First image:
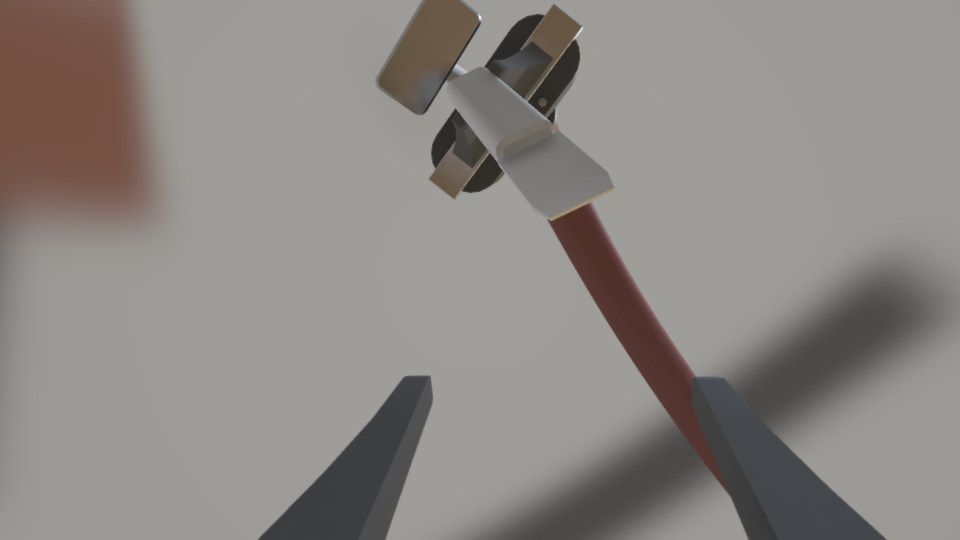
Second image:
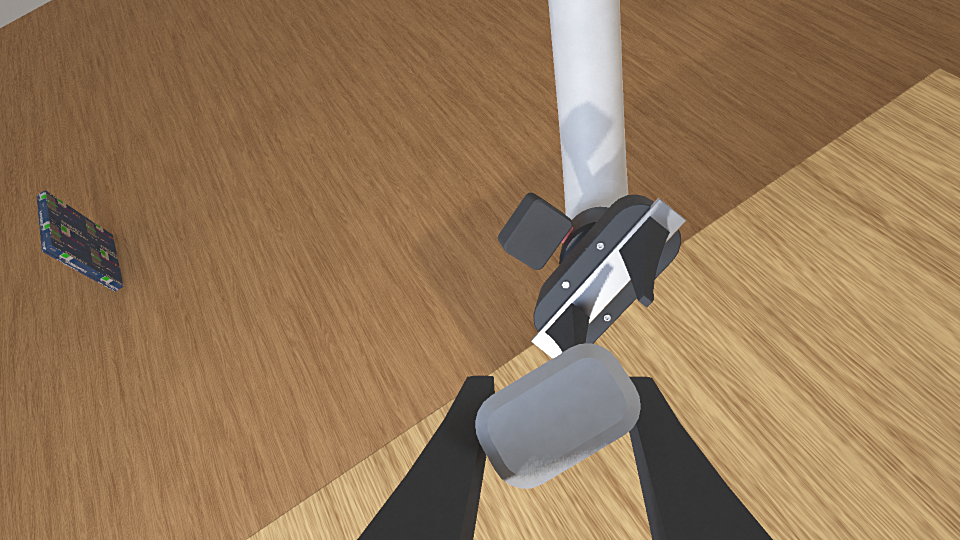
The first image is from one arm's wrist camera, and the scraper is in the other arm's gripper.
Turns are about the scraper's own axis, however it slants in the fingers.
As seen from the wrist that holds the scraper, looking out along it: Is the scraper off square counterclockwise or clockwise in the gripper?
counterclockwise
